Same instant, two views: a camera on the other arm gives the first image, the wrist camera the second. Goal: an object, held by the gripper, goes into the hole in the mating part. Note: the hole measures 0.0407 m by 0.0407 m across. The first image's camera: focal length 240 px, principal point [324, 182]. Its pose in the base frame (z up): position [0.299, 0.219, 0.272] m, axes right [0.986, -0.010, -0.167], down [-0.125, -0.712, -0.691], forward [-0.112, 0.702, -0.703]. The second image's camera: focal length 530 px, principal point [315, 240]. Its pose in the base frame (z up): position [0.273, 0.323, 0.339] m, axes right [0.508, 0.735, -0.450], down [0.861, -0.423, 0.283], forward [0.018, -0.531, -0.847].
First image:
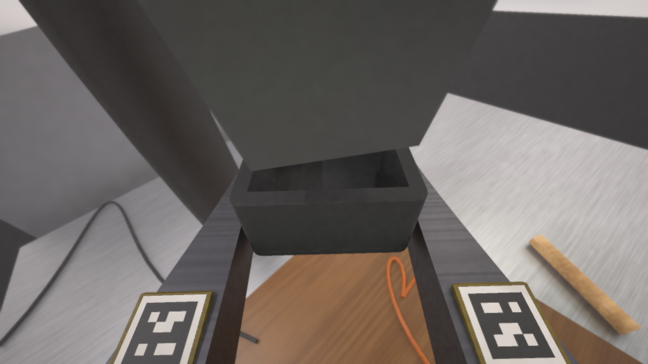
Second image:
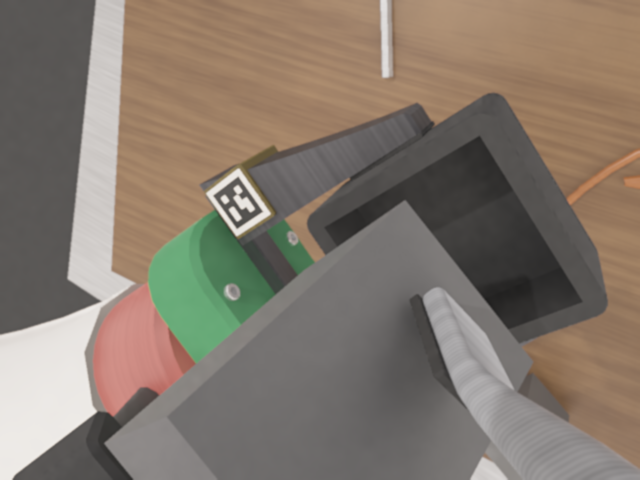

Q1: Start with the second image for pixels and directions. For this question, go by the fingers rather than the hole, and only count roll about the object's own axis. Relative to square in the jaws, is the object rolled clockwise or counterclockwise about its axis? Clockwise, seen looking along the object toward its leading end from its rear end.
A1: clockwise

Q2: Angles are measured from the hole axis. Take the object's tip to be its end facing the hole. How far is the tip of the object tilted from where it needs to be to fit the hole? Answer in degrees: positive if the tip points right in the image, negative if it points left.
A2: +13°

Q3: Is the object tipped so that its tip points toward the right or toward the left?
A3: Its tip points toward the right.

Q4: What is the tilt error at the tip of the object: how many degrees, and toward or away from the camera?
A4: 15° toward the camera

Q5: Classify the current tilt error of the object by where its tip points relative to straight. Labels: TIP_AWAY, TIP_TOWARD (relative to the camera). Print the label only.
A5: TIP_TOWARD

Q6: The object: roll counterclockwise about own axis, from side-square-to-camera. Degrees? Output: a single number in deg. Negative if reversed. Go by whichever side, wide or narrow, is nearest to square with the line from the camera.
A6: -17

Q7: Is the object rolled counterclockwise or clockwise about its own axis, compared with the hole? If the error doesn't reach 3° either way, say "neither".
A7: counterclockwise

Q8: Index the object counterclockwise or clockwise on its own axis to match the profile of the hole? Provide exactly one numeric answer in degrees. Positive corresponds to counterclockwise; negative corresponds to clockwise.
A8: -7

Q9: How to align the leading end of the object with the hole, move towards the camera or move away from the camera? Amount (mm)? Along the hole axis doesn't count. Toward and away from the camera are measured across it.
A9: 4 mm towards

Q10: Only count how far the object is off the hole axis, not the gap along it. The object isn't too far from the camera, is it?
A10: Yes, it is.
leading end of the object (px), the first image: [323, 96]
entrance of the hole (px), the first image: [326, 142]
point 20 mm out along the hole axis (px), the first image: [323, 76]
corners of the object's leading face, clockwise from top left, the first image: [248, 58], [377, 40], [419, 145], [250, 171]
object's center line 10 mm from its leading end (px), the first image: [320, 59]
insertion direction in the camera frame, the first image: [0.04, 0.71, 0.70]
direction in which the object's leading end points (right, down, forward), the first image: [0.04, 0.44, 0.90]
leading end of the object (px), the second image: [404, 310]
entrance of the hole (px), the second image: [444, 262]
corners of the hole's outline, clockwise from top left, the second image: [324, 227], [479, 135], [583, 302], [417, 363]
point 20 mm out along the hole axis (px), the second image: [427, 306]
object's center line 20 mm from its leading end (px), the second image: [347, 376]
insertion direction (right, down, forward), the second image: [0.37, -0.39, 0.85]
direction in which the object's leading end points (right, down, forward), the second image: [0.60, -0.50, 0.63]
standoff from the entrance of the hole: 18 mm
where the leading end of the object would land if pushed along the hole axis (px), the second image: [421, 271]
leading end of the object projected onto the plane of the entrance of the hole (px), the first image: [325, 153]

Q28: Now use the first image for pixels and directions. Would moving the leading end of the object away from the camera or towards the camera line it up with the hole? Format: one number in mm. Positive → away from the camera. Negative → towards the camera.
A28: 6

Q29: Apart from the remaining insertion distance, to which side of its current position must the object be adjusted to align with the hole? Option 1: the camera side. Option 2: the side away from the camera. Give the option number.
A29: 2
